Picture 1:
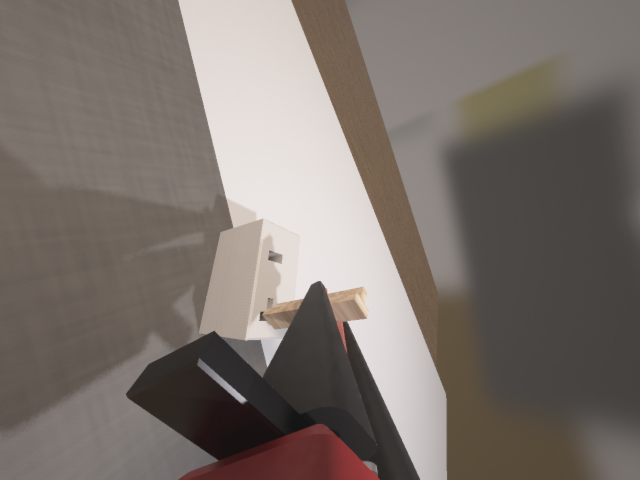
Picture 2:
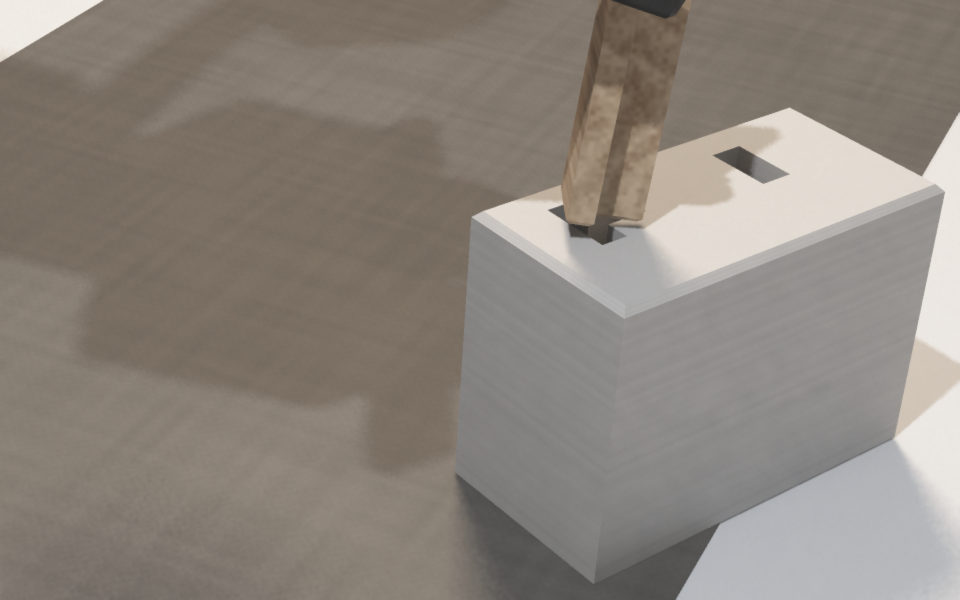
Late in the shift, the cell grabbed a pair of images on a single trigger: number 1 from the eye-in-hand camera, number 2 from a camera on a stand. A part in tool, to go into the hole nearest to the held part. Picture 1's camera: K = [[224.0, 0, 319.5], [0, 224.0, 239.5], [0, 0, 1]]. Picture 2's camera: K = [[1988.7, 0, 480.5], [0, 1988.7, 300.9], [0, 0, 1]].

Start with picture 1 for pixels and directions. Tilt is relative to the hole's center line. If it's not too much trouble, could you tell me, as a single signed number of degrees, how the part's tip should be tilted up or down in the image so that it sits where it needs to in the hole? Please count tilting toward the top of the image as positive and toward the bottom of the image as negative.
+8°
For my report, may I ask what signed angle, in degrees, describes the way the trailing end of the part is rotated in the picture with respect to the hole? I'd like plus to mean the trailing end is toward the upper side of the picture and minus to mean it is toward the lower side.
+8°
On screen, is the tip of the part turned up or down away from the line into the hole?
down
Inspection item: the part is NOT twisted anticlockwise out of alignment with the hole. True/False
True
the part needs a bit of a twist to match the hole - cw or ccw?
ccw
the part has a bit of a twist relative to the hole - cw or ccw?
cw
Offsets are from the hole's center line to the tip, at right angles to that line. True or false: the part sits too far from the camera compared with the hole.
True
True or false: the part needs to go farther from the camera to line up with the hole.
False
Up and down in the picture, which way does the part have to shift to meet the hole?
Up
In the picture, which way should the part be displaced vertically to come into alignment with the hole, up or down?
Up
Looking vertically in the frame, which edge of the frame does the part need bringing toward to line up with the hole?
The top edge
